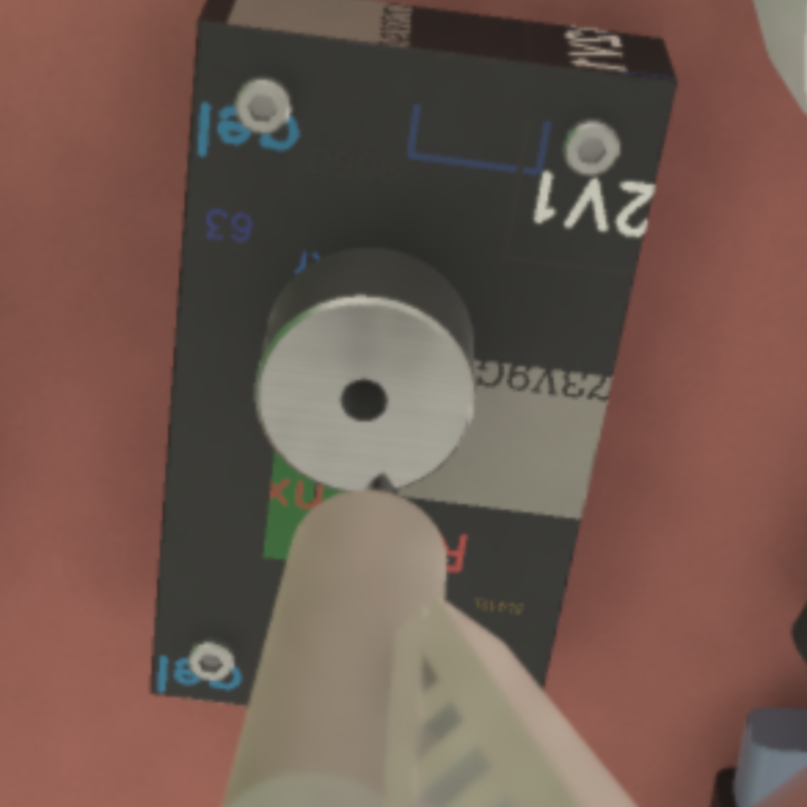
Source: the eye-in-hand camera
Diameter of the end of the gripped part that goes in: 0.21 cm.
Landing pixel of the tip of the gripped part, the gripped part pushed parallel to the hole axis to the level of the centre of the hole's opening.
(386, 424)
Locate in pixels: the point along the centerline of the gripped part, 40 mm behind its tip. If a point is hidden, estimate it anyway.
(332, 768)
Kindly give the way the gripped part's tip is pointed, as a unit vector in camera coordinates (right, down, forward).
[0.10, -0.45, 0.89]
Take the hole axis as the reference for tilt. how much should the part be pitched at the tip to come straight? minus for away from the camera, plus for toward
+6°
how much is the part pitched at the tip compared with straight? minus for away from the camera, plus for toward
-6°
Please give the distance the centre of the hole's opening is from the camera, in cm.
13.8 cm
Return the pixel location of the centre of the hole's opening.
(364, 400)
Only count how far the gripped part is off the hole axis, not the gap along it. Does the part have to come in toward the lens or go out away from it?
in
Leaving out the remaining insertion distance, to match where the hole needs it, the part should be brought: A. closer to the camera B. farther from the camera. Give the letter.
A
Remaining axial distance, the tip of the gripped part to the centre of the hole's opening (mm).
7.8 mm
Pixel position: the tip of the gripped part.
(383, 473)
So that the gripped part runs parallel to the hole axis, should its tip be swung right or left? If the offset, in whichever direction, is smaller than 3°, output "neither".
neither
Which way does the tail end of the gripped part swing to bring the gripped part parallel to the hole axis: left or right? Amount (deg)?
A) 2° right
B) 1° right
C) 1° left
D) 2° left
A
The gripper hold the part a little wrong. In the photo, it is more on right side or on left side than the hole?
Right side
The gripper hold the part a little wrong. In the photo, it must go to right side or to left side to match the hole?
Left side
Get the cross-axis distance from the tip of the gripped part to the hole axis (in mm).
2.7 mm
